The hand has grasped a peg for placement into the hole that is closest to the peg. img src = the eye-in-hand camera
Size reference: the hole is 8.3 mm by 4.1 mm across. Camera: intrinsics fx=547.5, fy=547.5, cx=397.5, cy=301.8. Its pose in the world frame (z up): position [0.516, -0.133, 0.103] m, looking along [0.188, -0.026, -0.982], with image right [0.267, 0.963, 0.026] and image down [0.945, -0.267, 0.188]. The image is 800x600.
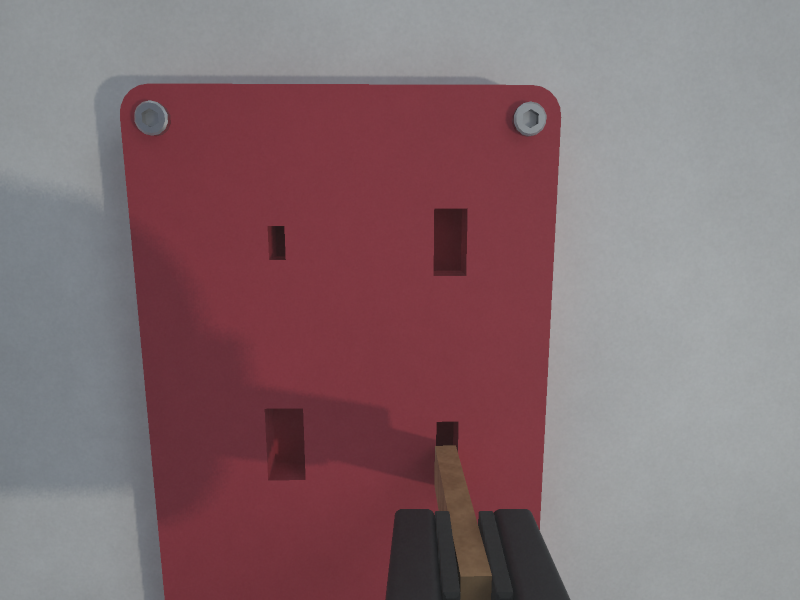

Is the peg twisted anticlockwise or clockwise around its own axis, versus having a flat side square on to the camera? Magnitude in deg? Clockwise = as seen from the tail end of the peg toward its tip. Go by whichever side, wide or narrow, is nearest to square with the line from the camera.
12° clockwise
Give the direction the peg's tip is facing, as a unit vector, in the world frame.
[-0.02, 0.01, -1.00]
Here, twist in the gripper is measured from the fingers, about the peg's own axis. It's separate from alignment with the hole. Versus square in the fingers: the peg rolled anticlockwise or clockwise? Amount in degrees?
0°
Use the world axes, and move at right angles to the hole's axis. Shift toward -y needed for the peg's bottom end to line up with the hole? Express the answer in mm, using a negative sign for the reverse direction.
-2
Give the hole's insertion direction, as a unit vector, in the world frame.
[0.00, 0.00, -1.00]
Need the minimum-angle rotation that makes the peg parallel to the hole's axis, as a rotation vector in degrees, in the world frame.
[0, -1, 0]
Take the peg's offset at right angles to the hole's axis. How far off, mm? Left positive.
1 mm
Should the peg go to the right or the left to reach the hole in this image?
The right
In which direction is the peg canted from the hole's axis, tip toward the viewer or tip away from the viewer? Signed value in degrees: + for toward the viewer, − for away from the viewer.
1
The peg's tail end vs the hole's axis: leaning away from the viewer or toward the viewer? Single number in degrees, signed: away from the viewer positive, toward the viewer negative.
1
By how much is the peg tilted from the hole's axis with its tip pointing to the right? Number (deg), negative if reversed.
0
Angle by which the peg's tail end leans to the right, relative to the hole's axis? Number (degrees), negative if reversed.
0
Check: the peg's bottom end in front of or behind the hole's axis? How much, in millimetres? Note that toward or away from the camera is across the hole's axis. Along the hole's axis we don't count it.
4 mm behind
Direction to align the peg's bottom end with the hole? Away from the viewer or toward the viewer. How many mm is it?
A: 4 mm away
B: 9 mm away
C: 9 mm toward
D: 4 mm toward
D
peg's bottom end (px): (445, 465)
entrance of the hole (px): (447, 442)
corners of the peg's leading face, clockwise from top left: (434, 445), (455, 445), (454, 485), (434, 485)
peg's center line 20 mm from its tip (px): (459, 532)
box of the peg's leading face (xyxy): [434, 445, 455, 485]
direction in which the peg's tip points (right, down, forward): [-0.02, -0.20, 0.98]
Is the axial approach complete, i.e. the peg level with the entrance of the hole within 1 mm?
yes
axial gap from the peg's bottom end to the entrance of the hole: 0 mm
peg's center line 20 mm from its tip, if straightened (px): (459, 530)
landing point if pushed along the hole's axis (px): (444, 465)
